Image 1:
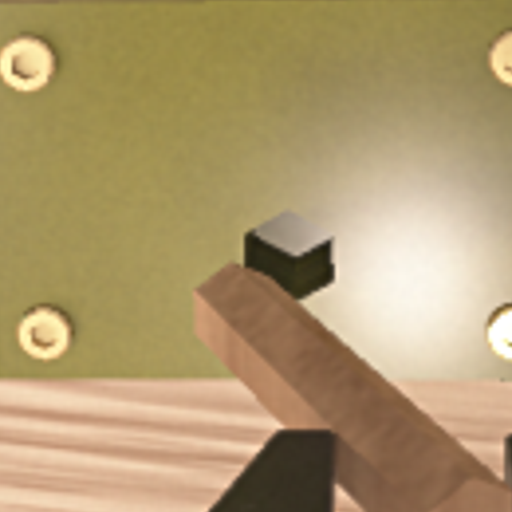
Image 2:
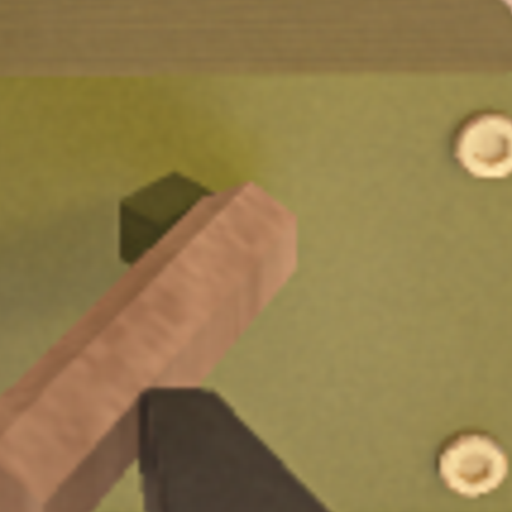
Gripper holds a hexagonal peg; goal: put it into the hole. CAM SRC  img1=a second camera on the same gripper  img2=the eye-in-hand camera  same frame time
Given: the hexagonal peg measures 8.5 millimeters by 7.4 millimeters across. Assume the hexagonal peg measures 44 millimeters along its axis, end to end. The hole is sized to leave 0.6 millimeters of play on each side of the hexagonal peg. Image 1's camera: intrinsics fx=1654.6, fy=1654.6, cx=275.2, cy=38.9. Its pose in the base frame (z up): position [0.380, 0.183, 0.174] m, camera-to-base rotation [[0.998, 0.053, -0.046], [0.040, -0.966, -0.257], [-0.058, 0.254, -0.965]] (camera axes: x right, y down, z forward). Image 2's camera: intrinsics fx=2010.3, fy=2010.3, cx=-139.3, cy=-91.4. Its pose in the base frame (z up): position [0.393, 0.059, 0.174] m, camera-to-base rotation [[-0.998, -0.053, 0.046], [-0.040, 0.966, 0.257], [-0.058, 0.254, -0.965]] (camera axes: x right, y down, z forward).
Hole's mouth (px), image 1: [288, 258]
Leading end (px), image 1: [231, 304]
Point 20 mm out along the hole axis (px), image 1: [276, 349]
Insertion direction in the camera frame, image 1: [0.06, -0.25, 0.97]
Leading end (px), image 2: [248, 233]
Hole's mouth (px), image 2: [173, 229]
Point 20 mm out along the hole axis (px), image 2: [200, 348]
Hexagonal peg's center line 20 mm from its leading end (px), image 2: [145, 345]
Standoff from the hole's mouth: 5.8 mm
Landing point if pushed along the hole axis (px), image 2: [238, 203]
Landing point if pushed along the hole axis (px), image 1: [237, 279]
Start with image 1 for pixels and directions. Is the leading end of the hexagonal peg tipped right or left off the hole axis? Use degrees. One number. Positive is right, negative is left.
-26
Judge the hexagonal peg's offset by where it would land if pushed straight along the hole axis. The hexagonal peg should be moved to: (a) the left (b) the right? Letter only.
b
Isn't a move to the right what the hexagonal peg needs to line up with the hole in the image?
Yes
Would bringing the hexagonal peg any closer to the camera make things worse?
No
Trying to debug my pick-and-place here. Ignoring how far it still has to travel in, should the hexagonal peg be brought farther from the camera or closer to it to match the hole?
Closer
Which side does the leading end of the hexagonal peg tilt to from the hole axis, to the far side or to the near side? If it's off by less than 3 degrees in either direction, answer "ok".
Far side
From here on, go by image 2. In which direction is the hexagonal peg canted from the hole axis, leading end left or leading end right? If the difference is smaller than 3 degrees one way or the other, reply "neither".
Right
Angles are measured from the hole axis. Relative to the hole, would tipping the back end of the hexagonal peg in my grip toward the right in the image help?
Yes
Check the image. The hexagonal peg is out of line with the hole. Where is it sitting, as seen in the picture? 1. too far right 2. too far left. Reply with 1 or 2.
1
